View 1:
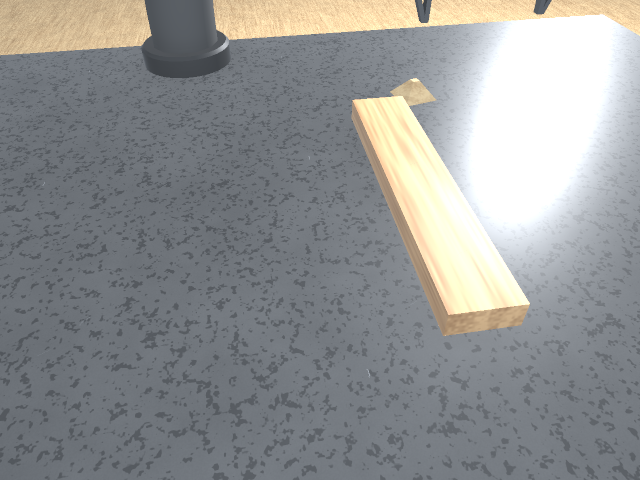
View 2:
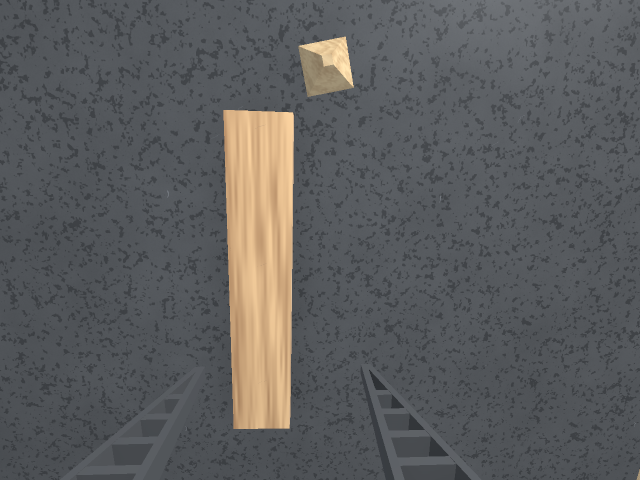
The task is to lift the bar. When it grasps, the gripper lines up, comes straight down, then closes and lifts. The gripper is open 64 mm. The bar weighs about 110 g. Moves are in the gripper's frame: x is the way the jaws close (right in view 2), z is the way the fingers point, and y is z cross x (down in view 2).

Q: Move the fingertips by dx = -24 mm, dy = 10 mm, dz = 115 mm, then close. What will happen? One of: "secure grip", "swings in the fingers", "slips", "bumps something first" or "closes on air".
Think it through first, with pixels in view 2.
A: Open fingertips: (219, 290) and (305, 289)
Their height above the table: 5 mm
Way in: clear.
The fingers overlap it by 13 mm from their tips.
Width at the pads: 43 mm
Once gripped, the pads press on it head-on.
Weight: about 110 g
Center of mass: (261, 283), 7 mm horizontally from the middle of where it's gripped
The pads can hold that.
Answer: secure grip

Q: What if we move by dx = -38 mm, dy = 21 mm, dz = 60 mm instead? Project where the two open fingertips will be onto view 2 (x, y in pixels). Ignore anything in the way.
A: (173, 342) and (281, 341)

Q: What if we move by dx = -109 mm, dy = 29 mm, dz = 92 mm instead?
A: (87, 330) and (182, 329)

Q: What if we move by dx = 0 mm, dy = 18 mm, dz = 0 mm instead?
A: (208, 409) and (359, 406)

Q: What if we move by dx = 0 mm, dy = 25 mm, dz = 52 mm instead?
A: (235, 355) and (345, 354)

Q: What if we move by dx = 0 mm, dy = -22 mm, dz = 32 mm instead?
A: (221, 292) and (352, 291)

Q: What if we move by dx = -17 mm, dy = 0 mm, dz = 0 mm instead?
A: (162, 372) and (319, 369)

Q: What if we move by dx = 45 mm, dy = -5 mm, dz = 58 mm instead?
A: (312, 301) and (421, 300)

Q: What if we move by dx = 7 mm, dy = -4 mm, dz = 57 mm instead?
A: (247, 304) and (357, 303)
